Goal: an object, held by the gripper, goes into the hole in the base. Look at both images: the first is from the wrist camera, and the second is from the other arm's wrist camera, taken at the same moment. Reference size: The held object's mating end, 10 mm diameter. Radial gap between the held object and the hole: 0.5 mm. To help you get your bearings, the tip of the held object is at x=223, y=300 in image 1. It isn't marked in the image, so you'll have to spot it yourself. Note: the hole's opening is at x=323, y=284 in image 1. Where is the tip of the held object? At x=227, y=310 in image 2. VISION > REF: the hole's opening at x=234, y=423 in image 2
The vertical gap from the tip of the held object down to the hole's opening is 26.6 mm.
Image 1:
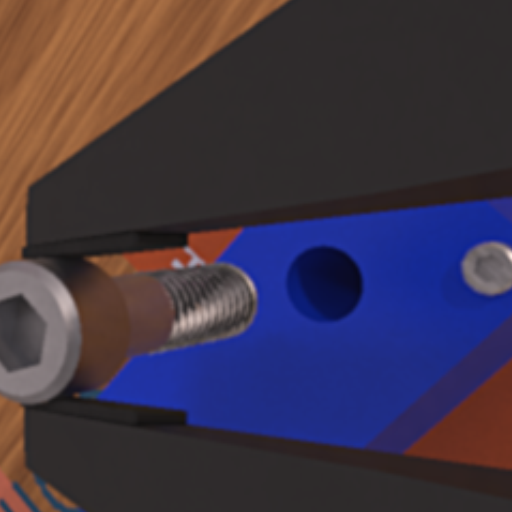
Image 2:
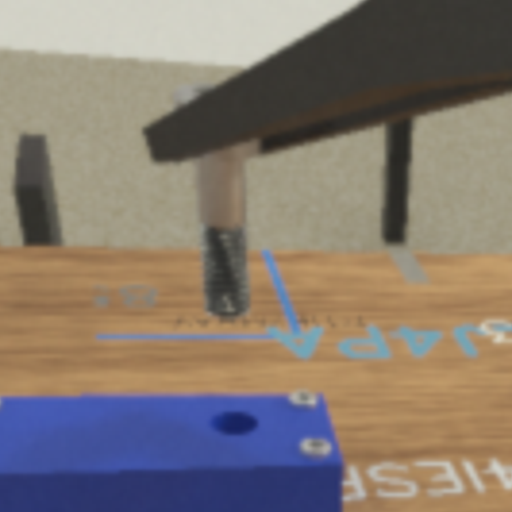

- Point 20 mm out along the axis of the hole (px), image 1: x=249, y=295
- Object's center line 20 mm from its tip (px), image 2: x=222, y=213
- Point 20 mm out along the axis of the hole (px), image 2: x=229, y=340
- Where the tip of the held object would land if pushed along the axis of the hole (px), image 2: x=234, y=423
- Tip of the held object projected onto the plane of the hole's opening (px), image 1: x=323, y=284
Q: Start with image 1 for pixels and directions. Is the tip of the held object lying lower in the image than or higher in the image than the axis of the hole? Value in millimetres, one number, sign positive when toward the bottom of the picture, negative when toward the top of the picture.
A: 0.0
